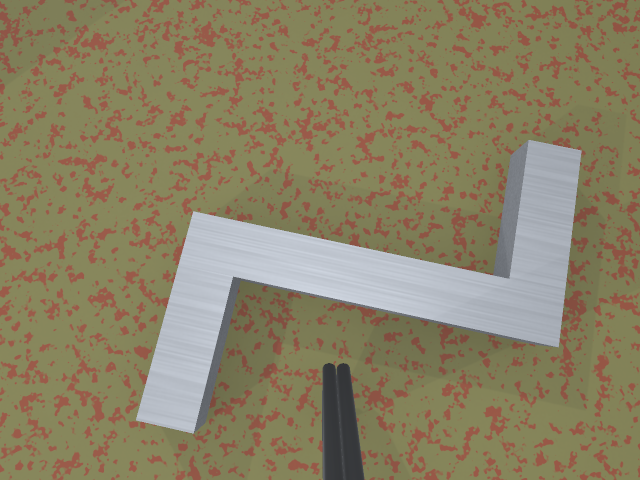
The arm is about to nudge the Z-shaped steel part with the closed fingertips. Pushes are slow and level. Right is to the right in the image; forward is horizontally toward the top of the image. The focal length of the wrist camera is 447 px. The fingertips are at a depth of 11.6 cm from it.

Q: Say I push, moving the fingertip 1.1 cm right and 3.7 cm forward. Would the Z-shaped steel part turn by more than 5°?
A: No
